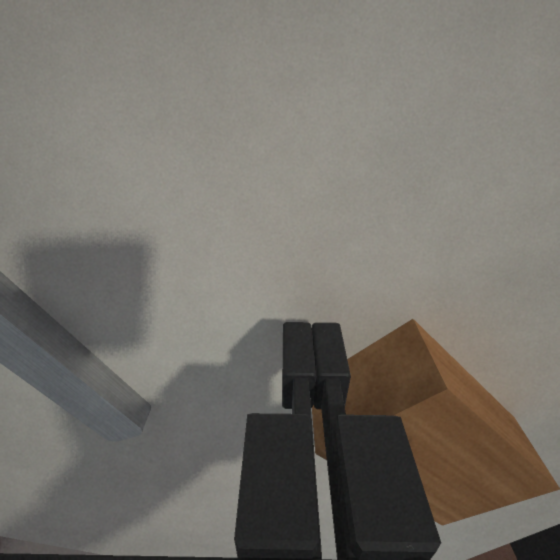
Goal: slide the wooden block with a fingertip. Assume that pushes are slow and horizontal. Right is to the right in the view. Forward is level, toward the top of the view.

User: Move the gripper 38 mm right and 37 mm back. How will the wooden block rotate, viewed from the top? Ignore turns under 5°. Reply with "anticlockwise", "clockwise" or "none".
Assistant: none
